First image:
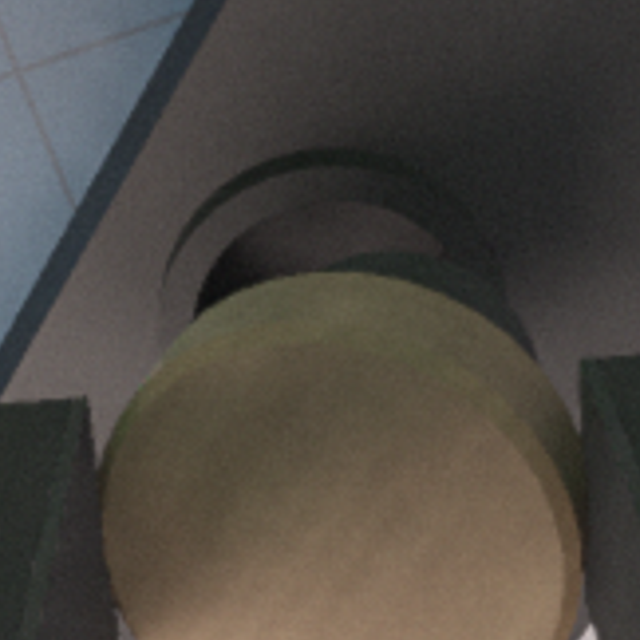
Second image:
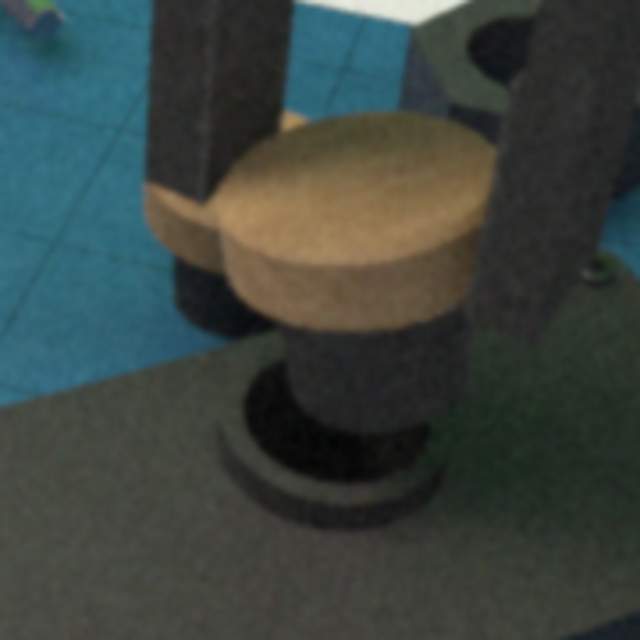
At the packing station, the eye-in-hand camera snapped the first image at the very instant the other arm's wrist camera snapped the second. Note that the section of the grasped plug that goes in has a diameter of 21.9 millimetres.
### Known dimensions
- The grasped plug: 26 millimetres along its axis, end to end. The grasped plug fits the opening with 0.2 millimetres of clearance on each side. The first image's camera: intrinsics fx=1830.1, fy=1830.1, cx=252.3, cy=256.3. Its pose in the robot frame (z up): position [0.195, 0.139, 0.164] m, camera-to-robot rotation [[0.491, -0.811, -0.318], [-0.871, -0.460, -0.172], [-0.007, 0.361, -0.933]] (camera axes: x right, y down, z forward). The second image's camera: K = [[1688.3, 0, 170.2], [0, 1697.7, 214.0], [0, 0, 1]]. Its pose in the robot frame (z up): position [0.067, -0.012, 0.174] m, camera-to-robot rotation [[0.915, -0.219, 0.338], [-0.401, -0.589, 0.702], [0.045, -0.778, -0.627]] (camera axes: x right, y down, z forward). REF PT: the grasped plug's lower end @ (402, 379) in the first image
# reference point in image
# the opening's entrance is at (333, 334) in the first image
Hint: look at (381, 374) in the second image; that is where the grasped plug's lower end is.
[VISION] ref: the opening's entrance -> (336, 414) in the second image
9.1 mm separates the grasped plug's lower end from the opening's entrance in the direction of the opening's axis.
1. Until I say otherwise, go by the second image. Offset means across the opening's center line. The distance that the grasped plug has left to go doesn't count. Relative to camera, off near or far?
Near
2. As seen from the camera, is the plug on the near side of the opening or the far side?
near
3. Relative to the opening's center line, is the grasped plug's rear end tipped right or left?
left
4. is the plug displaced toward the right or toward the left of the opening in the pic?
toward the right
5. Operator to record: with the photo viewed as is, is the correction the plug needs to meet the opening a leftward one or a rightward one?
Leftward
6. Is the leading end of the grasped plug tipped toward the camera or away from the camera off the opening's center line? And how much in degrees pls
toward, 6°
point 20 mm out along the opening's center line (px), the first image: (343, 451)
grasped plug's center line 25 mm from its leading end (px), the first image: (329, 550)
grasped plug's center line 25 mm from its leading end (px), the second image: (359, 184)
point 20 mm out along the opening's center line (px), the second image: (355, 285)
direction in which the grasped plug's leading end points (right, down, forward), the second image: [0.16, 0.85, 0.51]
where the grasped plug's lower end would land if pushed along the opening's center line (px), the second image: (372, 430)
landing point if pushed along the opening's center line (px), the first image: (394, 330)
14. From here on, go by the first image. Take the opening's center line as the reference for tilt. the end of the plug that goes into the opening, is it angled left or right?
right
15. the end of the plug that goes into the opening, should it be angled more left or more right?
left
